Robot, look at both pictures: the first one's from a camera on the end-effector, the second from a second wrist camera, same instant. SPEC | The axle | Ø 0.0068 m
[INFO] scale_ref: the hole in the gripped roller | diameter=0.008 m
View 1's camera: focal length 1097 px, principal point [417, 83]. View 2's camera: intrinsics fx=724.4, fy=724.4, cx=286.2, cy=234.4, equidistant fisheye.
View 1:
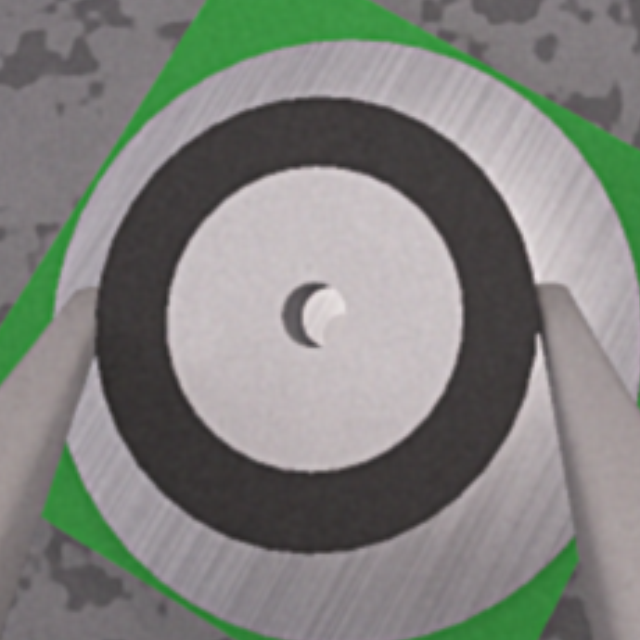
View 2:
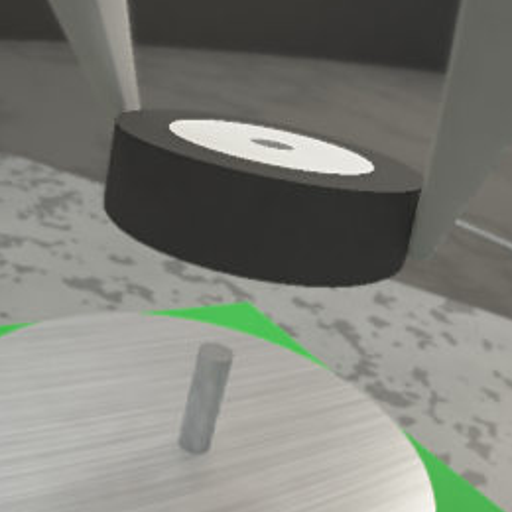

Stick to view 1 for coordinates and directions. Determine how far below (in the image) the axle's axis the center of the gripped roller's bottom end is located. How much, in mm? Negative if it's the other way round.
-3.2
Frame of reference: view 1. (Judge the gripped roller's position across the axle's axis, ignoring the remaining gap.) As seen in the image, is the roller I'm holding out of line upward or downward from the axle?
upward
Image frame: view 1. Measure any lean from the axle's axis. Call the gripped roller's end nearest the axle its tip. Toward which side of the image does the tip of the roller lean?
Right
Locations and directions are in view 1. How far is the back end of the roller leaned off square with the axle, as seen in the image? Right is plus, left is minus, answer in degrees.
-4°
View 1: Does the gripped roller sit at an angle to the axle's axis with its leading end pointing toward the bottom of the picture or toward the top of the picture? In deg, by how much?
down, 2°
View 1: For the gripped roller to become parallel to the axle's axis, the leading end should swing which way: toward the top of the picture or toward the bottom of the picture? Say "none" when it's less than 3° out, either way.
none
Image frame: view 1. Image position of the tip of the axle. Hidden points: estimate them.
[343, 335]
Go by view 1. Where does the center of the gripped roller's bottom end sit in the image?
[332, 317]
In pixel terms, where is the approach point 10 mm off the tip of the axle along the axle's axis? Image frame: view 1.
[339, 337]
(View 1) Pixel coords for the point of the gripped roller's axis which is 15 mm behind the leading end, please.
[314, 314]
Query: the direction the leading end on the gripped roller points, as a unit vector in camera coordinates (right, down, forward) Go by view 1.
[0.07, 0.23, 0.97]
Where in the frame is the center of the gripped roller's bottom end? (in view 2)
[254, 228]
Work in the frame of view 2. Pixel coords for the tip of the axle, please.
[216, 351]
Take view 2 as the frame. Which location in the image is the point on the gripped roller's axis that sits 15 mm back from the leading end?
[271, 147]
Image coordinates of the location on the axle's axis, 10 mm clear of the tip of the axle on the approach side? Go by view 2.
[228, 305]
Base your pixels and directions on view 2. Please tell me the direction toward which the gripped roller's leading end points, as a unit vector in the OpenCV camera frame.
[-0.21, 0.94, 0.28]
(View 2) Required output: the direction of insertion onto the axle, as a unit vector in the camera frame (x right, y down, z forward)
[-0.25, 0.91, 0.33]
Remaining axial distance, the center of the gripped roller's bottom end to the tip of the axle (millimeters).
24.9 mm
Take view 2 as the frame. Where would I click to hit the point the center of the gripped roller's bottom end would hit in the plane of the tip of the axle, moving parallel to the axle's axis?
[224, 345]
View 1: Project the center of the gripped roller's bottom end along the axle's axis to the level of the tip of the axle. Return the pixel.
[344, 314]
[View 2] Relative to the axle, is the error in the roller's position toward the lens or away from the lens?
Away from the lens
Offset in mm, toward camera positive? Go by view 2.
-3.0 mm
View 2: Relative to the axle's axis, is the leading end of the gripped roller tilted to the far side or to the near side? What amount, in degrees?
near side, 3°
